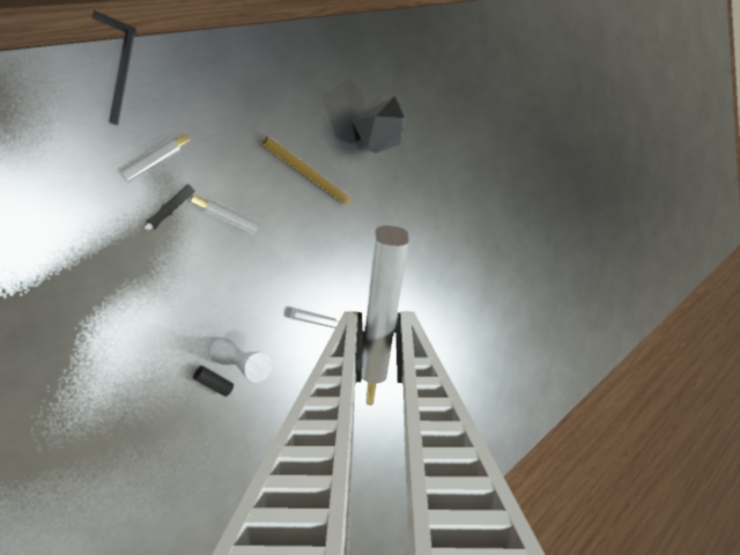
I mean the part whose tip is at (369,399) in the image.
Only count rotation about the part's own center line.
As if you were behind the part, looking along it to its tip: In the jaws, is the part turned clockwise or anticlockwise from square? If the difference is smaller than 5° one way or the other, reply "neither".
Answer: neither
